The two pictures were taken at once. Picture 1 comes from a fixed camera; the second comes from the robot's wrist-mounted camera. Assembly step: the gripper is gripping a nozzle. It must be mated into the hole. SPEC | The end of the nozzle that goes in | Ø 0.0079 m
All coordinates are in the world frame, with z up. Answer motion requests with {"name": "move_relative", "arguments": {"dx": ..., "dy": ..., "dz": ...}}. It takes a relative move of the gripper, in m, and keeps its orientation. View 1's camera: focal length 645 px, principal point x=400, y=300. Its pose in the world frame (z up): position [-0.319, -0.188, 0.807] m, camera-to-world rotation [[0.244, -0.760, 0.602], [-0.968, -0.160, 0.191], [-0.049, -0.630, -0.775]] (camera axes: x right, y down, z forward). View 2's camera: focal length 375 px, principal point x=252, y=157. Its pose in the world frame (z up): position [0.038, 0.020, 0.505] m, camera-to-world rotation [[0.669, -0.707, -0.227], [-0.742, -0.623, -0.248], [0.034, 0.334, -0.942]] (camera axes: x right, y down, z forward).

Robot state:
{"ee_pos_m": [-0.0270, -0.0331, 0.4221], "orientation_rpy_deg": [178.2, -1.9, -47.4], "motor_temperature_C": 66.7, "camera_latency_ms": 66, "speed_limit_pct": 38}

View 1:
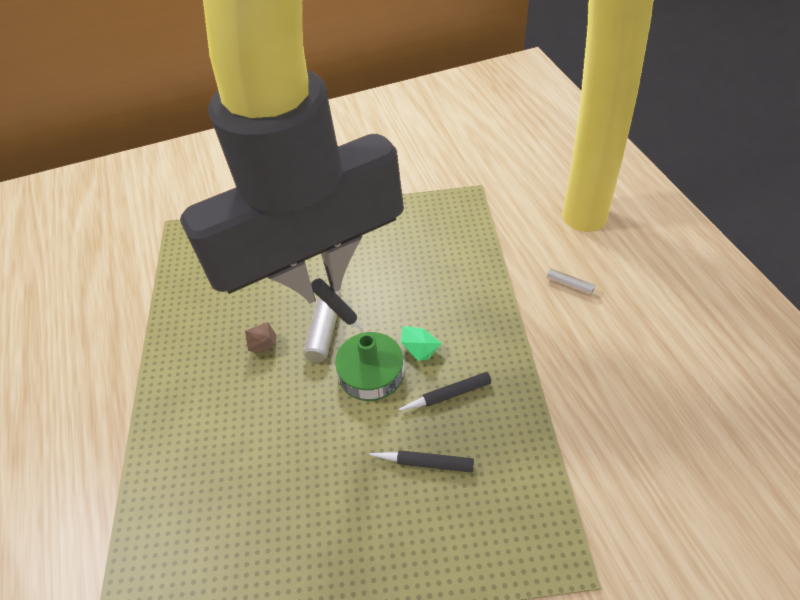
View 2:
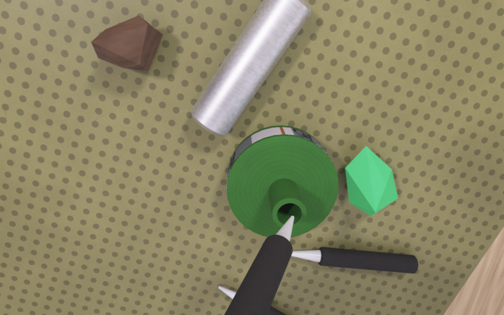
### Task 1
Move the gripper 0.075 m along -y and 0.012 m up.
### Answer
{"name": "move_relative", "arguments": {"dx": 0.0000, "dy": -0.0750, "dz": 0.0120}}
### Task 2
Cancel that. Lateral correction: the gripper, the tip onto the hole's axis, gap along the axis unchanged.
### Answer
{"name": "move_relative", "arguments": {"dx": -0.0033, "dy": -0.0031, "dz": 0.0000}}
